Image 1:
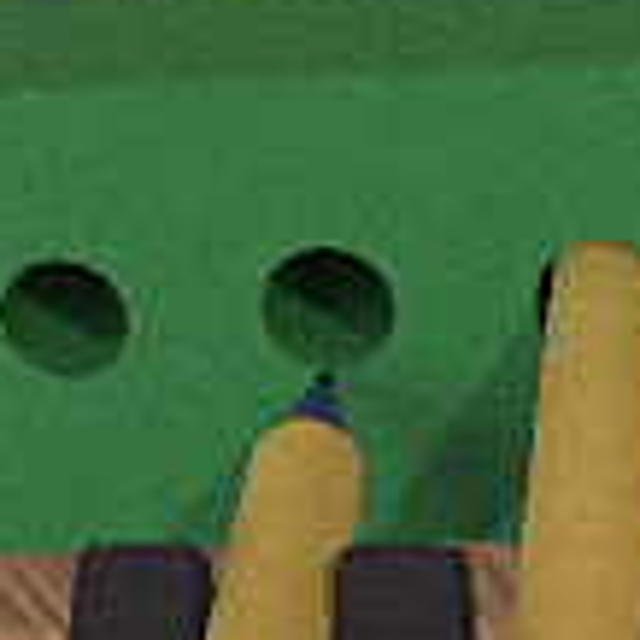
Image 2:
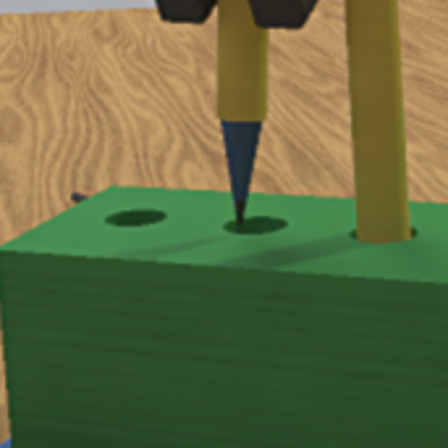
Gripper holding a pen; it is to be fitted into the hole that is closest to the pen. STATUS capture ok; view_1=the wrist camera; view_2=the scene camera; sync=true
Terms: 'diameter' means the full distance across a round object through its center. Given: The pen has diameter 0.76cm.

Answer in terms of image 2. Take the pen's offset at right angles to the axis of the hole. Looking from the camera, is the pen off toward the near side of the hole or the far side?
Near side

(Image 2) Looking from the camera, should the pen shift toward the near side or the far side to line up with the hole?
Far side

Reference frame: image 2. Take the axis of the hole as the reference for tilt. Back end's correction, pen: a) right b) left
b

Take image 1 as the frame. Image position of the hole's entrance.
[328, 309]

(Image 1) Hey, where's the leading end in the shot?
[326, 374]

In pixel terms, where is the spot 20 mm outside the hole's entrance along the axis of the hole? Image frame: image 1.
[284, 444]

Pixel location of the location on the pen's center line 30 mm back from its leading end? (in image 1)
[285, 572]

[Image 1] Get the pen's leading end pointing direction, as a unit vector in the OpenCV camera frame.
[-0.04, -0.46, 0.89]

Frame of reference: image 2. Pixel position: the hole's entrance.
[255, 225]

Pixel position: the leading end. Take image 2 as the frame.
[239, 225]

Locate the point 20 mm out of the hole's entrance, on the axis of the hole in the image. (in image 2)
[246, 92]

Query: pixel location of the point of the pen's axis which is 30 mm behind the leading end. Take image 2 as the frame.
[243, 21]

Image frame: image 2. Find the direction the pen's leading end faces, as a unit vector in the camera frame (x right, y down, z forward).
[-0.01, 0.99, 0.13]

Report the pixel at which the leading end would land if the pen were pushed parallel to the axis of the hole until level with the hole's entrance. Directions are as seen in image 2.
[240, 233]

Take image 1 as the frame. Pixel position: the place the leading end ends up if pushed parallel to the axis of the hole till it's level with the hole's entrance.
[328, 367]
